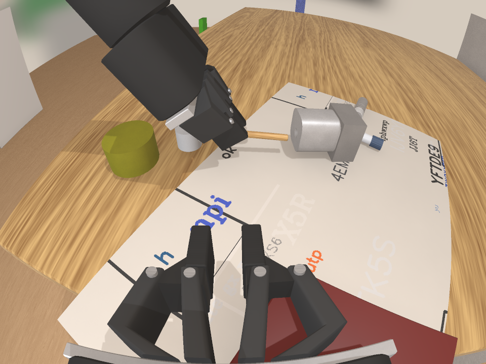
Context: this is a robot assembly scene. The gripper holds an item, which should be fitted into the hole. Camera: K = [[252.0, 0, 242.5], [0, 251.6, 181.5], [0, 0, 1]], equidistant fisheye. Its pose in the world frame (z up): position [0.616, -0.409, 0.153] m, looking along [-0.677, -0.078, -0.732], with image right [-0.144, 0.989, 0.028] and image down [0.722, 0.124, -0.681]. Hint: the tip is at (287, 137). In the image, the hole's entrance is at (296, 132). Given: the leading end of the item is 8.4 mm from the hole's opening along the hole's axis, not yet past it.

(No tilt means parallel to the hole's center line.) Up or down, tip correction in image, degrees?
Up 5°

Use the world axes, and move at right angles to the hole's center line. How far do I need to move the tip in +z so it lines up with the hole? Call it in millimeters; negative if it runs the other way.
2.8

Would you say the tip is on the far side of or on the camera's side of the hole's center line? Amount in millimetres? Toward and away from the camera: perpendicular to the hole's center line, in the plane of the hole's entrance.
Hard to tell from this view: probably between 11.0 mm to the camera's side and 3.0 mm to the far side. A closer look or another angle would help.

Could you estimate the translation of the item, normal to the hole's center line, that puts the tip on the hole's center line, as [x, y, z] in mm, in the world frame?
[-3.6, -0.8, 2.8]

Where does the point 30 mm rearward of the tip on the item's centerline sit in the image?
(254, 134)

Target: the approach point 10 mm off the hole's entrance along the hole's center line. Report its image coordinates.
(285, 132)

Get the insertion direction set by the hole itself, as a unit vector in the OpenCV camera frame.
[1.00, -0.03, 0.07]

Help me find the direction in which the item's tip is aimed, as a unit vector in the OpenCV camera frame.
[1.00, 0.07, 0.06]

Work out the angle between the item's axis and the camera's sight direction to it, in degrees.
77°

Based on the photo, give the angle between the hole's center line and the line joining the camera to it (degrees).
74°

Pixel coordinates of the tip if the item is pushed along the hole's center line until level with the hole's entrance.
(296, 137)

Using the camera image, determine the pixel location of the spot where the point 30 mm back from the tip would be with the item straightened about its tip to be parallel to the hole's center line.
(254, 138)

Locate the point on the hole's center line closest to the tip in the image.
(287, 132)

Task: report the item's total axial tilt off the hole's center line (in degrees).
6°
